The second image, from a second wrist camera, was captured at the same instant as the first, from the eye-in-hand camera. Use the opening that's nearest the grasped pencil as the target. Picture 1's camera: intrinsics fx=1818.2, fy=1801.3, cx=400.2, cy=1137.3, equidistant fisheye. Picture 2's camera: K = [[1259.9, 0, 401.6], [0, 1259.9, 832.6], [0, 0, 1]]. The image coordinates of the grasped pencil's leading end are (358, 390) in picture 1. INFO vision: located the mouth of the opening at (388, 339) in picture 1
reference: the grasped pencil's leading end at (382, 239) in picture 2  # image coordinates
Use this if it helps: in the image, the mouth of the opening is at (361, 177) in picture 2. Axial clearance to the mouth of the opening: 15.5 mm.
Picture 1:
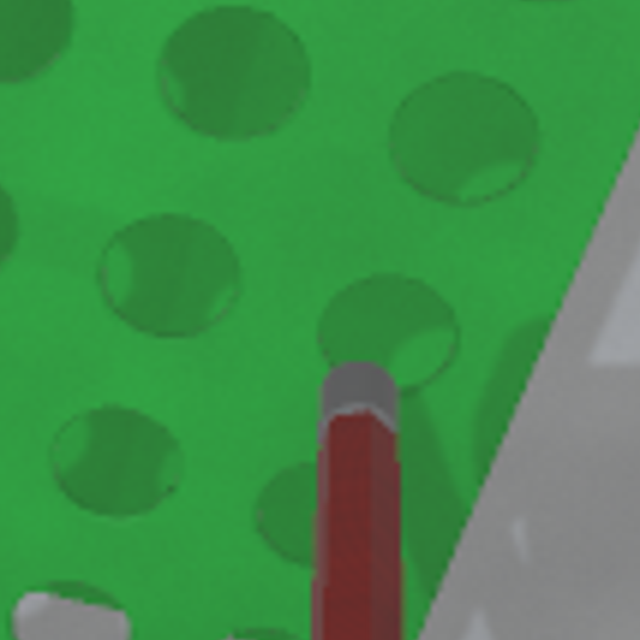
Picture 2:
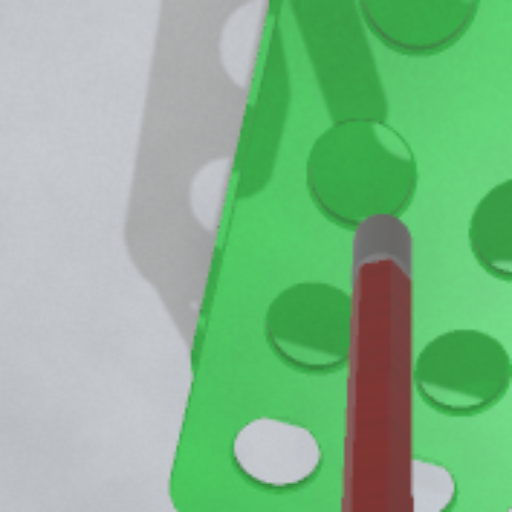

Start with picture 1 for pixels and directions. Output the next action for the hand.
Move the grasped pencil 0.003 m right. Then guide it straight in.
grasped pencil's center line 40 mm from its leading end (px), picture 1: (357, 591)
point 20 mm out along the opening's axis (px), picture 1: (388, 418)
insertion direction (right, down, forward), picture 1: [-0.01, -0.76, 0.64]
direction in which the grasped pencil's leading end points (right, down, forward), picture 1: [-0.01, -0.77, 0.64]
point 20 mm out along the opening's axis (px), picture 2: (359, 248)
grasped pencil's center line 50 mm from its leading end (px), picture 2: (377, 465)
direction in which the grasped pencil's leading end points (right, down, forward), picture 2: [0.00, -0.80, 0.61]
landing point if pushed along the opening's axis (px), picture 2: (383, 184)
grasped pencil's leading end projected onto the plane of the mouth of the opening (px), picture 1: (360, 331)
